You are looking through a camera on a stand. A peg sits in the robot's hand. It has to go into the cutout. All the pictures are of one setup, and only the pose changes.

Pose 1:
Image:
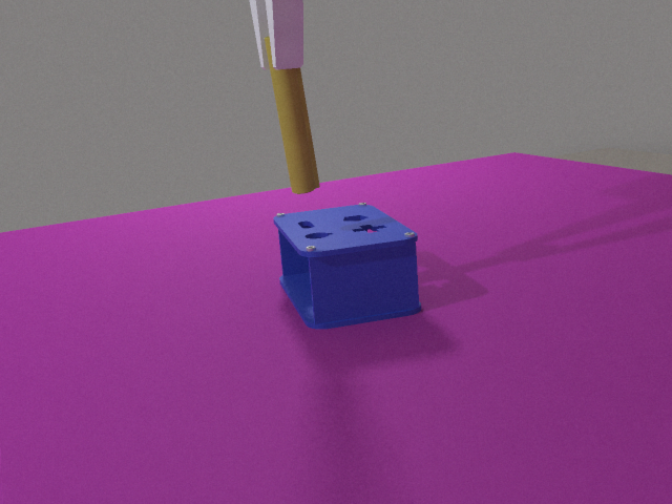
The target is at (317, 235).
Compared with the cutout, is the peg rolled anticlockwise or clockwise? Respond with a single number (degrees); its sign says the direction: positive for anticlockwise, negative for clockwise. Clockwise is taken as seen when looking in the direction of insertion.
-1
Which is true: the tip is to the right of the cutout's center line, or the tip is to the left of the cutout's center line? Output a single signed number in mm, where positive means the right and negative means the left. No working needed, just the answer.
-4.8
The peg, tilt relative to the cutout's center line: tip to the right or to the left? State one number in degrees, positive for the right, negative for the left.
+4
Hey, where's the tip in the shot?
(304, 190)
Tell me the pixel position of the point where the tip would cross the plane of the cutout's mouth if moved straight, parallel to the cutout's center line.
(308, 237)
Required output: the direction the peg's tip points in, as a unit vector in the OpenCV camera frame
[0.15, 0.92, 0.37]

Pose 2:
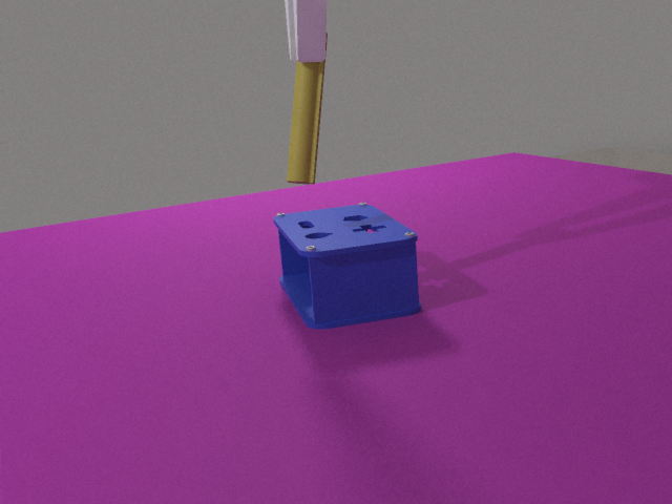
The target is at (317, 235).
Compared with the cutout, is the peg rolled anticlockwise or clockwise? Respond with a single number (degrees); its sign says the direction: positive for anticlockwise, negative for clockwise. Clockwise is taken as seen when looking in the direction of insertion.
-30
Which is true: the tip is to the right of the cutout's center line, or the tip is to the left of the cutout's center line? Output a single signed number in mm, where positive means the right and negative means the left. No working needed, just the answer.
-7.4
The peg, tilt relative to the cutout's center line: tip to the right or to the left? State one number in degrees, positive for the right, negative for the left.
-10
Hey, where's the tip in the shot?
(298, 182)
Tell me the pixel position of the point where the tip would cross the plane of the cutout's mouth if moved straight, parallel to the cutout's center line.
(303, 236)
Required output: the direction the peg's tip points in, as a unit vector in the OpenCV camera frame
[-0.09, 1.00, 0.02]

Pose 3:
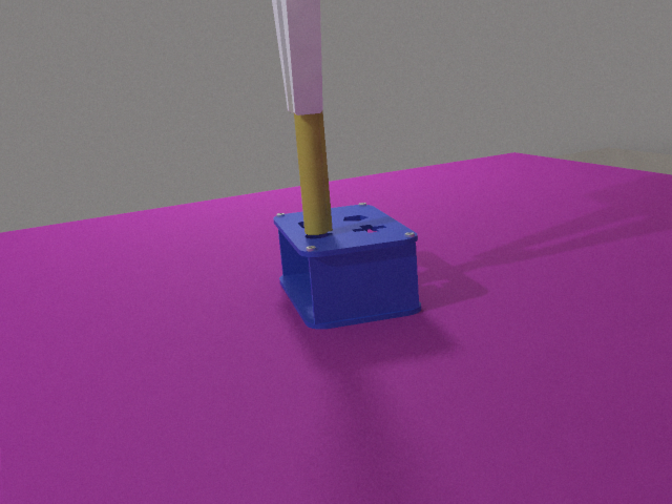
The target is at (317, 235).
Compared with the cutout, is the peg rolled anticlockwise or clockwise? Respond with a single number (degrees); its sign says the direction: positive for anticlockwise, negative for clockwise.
0
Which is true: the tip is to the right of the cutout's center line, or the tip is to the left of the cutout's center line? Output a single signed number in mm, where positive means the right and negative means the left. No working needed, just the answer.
0.0
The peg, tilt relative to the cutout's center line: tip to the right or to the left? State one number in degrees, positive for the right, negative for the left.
0
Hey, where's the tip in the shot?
(316, 232)
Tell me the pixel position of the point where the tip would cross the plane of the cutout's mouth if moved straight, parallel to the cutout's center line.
(317, 235)
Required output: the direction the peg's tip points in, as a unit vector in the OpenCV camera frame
[0.08, 0.96, 0.26]

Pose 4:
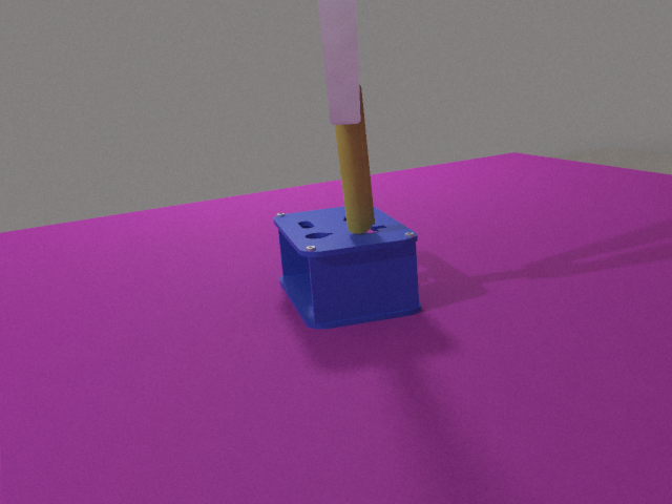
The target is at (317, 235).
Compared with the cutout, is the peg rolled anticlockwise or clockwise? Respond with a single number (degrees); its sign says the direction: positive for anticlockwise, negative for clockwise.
+4
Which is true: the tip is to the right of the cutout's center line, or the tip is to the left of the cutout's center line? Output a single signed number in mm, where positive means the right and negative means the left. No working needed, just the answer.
+23.6
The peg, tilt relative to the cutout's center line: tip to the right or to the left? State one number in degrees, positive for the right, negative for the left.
+3
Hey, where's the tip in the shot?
(359, 227)
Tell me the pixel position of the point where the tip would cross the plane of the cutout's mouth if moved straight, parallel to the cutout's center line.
(359, 232)
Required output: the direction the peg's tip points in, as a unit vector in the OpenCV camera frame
[0.11, 0.81, 0.58]

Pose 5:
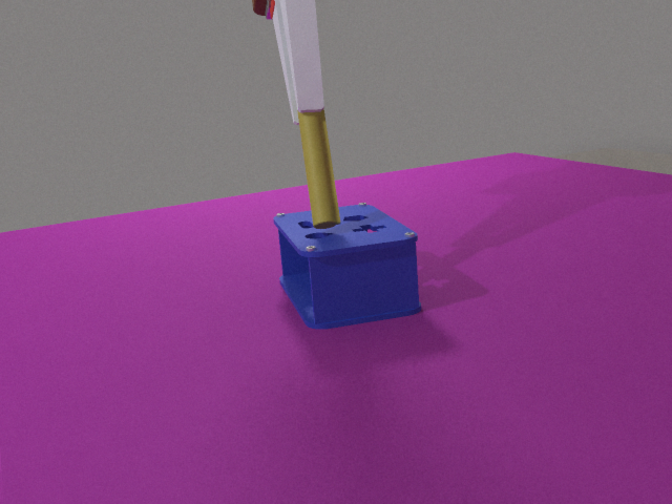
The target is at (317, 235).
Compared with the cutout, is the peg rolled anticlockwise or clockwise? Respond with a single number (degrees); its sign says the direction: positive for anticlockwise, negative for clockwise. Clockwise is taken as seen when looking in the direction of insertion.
-13
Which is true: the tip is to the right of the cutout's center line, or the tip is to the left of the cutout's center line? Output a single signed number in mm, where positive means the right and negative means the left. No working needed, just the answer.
+5.0
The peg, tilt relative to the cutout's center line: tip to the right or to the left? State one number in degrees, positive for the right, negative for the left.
+3
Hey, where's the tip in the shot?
(325, 225)
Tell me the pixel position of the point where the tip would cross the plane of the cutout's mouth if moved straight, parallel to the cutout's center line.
(326, 234)
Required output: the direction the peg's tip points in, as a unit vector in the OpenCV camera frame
[0.14, 0.96, -0.25]

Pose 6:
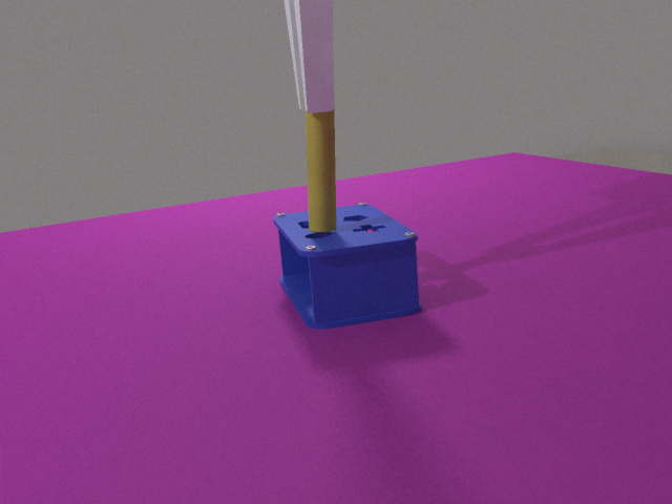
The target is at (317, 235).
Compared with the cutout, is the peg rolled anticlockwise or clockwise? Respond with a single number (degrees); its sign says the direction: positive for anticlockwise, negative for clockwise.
0
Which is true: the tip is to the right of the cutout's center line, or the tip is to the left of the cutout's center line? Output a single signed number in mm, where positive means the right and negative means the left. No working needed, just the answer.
+2.3
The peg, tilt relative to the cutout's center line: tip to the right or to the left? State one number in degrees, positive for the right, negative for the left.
-4
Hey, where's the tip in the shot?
(320, 230)
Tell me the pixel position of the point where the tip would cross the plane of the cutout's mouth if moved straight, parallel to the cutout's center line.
(320, 233)
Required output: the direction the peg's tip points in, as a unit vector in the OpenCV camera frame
[0.02, 0.97, 0.23]

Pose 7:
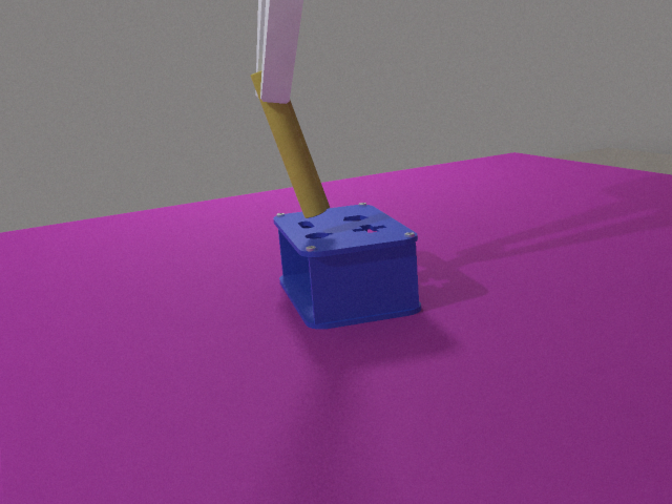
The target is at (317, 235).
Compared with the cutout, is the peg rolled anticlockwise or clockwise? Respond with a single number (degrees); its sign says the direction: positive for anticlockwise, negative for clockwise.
+13
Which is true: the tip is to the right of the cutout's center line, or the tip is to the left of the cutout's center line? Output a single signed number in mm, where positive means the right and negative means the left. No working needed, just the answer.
+0.4
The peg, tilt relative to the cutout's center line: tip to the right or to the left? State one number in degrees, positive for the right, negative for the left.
+15
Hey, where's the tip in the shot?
(315, 213)
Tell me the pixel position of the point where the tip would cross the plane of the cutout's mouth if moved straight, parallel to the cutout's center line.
(317, 234)
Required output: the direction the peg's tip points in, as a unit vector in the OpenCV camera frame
[0.34, 0.91, 0.24]

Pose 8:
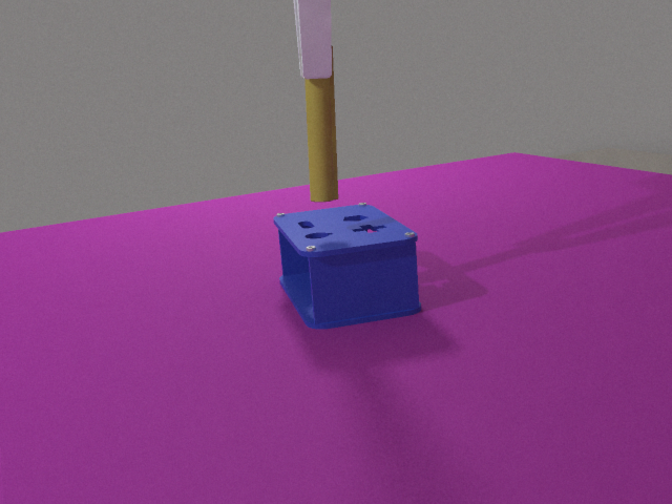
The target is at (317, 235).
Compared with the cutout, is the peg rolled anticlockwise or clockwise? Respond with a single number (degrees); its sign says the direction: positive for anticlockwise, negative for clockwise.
+2
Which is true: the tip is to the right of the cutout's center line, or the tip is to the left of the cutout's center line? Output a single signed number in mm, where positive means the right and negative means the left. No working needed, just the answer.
+4.6
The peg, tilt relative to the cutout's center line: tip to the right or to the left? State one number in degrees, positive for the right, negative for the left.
-2
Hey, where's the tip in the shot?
(322, 200)
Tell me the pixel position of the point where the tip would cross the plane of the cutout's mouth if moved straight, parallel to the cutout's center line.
(325, 234)
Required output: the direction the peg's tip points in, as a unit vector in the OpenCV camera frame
[0.04, 0.98, 0.21]
